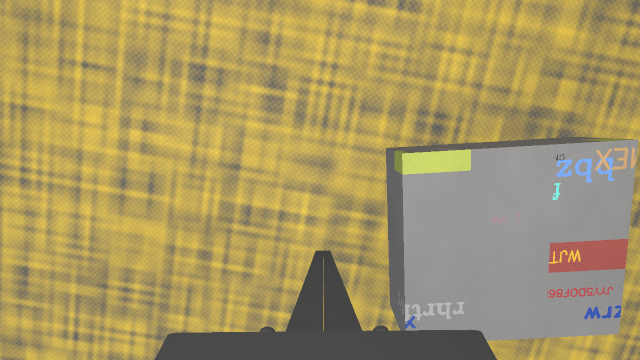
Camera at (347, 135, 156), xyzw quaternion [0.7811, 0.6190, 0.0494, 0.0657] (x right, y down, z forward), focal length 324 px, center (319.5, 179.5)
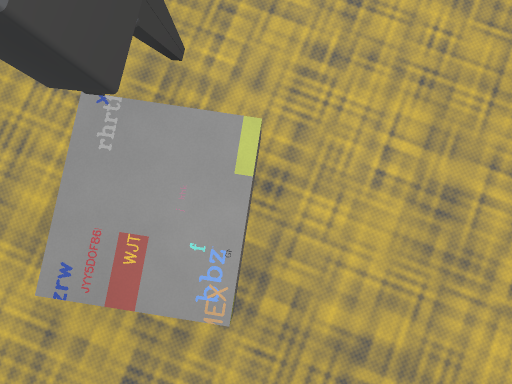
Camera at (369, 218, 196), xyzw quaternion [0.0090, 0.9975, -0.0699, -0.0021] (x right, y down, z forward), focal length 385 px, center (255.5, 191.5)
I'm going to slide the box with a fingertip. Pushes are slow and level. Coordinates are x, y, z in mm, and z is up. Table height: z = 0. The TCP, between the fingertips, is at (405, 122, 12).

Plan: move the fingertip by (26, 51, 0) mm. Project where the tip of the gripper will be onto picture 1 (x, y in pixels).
(440, 282)

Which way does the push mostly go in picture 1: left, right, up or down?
right

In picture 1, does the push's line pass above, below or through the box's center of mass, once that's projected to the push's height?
Below it

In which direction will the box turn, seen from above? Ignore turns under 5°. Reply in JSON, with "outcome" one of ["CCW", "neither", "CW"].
{"outcome": "CCW"}

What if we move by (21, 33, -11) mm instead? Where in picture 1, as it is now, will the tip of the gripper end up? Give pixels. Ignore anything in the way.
(396, 269)

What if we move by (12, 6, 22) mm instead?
(343, 299)
